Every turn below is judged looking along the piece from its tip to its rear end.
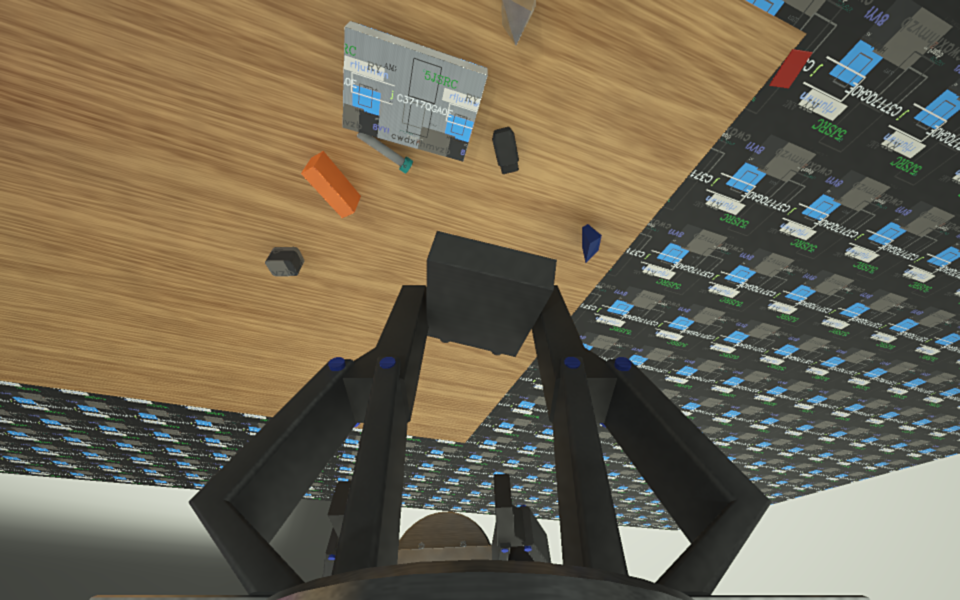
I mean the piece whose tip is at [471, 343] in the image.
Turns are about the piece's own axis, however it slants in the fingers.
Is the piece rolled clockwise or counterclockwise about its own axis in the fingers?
counterclockwise
